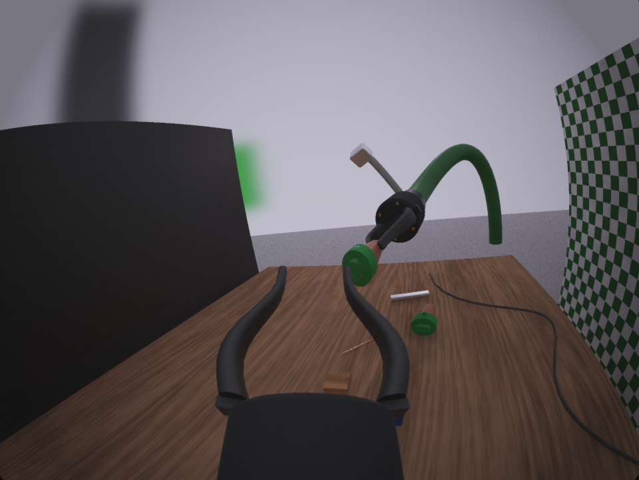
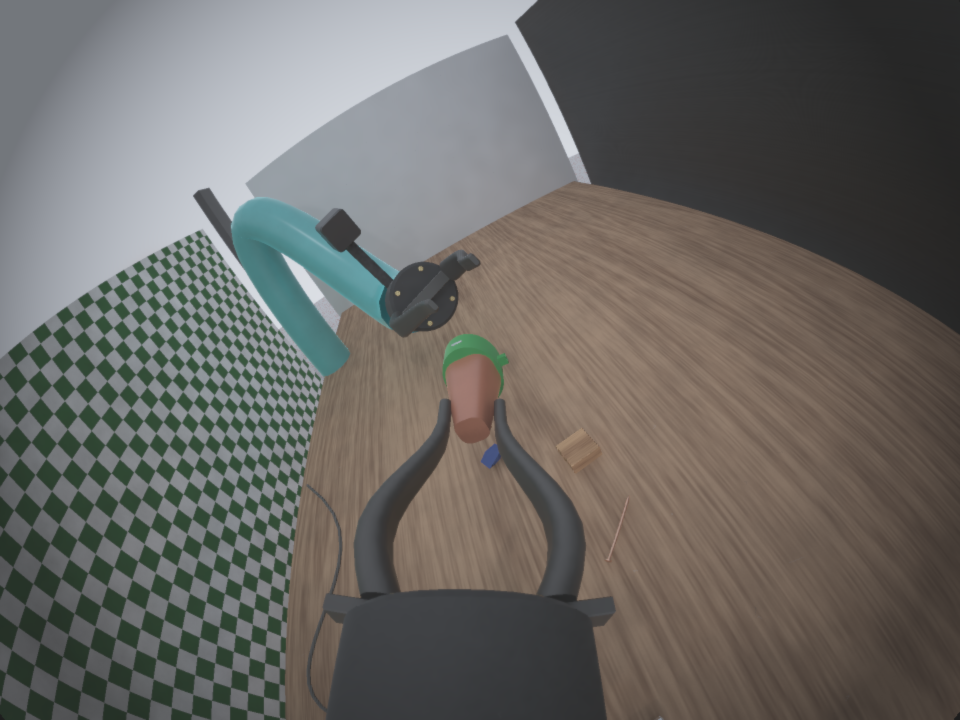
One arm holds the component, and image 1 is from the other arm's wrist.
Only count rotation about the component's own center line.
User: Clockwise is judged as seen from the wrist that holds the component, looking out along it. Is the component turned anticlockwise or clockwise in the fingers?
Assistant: anticlockwise
